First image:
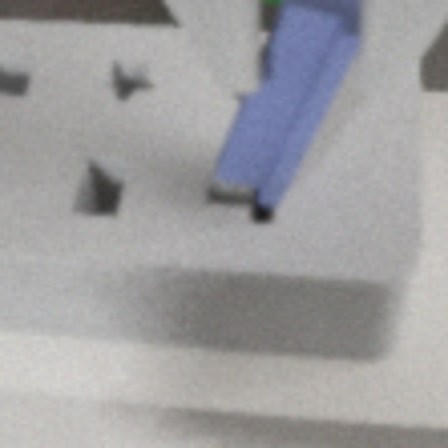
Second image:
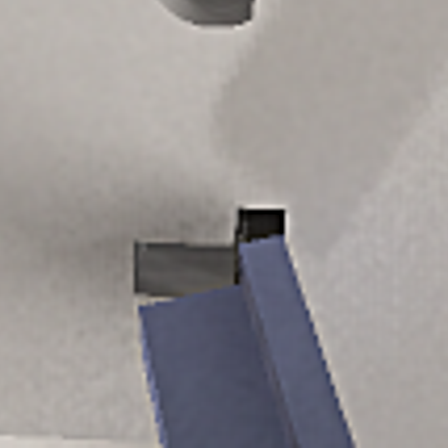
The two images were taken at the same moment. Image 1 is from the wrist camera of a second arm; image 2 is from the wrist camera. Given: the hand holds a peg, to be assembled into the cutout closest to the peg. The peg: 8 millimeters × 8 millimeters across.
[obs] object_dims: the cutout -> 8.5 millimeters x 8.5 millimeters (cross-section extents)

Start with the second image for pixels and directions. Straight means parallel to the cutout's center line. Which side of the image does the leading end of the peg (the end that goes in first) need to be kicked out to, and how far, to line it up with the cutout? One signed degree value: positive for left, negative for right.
-17°
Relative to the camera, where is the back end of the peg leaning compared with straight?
Toward the camera
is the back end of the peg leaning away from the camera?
no
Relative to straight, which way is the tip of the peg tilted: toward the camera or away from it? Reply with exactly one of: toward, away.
away
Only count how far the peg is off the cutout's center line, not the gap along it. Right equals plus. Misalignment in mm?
0.7 mm
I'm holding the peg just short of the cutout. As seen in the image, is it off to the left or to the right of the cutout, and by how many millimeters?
To the right, 0.7 mm
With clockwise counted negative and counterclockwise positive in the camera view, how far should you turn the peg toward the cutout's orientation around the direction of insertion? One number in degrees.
-4°
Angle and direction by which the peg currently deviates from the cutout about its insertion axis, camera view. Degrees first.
4° counterclockwise
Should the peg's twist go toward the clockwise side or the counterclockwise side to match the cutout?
clockwise
